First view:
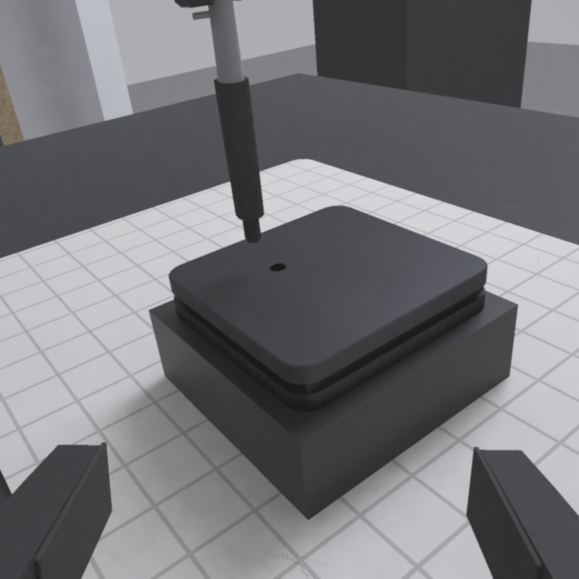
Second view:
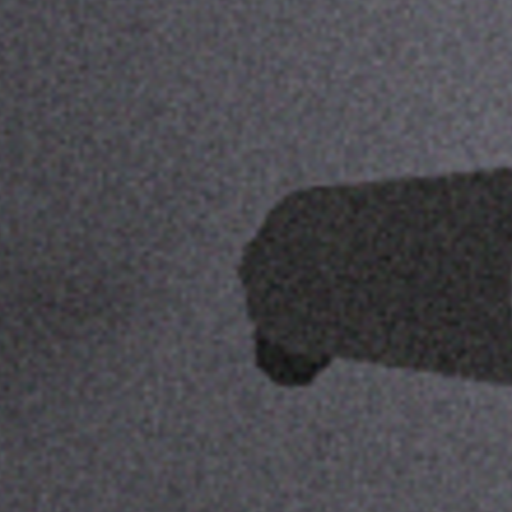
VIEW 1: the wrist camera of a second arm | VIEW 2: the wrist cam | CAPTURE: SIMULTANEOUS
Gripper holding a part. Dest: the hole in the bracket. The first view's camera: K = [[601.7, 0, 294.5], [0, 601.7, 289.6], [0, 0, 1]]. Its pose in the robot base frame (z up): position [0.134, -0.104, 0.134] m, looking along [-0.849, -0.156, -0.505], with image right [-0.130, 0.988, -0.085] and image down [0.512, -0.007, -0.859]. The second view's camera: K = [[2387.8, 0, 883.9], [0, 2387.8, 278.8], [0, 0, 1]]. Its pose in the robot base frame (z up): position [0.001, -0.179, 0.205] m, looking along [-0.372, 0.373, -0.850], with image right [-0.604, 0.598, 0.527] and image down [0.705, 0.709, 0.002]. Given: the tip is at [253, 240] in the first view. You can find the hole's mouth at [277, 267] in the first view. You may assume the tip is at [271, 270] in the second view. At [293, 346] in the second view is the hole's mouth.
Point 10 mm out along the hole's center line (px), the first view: [274, 239]
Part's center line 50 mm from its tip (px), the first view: [230, 76]
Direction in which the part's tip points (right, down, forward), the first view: [0.09, 0.85, 0.52]
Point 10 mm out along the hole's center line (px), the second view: [341, 350]
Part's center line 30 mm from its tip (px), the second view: [438, 274]
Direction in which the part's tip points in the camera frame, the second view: [-0.52, -0.01, 0.86]
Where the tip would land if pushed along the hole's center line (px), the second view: [228, 270]
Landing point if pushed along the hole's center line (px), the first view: [257, 266]

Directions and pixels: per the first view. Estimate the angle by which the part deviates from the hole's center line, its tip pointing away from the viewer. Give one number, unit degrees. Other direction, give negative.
1

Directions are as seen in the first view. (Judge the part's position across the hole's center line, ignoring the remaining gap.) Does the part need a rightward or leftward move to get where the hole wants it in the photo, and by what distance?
Rightward, 7 mm

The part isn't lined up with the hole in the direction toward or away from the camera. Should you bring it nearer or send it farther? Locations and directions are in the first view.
Nearer

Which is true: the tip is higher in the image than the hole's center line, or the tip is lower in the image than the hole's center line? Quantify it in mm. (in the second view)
Higher, 5 mm

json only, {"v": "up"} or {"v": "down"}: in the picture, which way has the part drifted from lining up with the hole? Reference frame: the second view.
{"v": "up"}
